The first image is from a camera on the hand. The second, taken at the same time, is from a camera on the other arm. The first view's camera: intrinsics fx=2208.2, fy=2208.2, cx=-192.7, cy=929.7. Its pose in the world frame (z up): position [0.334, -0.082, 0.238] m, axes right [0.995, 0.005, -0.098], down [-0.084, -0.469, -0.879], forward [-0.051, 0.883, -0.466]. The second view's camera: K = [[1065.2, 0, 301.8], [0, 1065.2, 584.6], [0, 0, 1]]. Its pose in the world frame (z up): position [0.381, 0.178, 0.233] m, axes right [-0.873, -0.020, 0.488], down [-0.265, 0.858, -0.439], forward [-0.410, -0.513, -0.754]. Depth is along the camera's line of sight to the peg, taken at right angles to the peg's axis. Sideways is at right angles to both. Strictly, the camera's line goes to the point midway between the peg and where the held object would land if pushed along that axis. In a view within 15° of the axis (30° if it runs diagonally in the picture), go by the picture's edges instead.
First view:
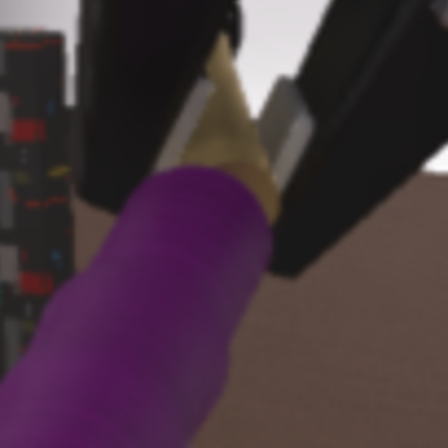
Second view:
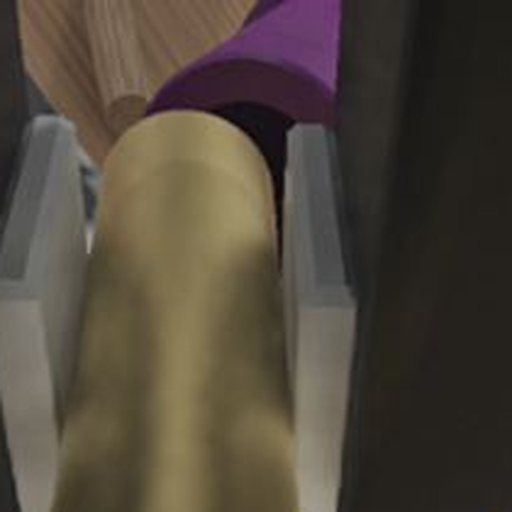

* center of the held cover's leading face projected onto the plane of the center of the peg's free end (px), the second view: [252, 237]
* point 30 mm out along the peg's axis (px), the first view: [276, 355]
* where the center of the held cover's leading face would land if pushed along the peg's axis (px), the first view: [189, 215]

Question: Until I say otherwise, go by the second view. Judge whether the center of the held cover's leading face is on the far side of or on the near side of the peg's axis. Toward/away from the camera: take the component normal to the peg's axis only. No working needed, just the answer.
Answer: far side

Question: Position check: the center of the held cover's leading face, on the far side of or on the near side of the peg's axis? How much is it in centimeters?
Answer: far side, 0.2 cm

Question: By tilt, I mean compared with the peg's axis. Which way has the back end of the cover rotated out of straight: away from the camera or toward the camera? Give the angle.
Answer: Away from the camera, 9°

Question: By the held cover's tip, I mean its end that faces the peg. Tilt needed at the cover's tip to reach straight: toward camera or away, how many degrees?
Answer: Away, 9°
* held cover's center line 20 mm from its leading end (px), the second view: [327, 106]
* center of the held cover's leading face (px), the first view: [195, 238]
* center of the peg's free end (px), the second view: [187, 197]

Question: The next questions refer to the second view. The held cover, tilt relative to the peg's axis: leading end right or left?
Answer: left
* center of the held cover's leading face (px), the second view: [249, 191]
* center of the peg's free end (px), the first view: [232, 206]
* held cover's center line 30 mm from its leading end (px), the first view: [111, 392]
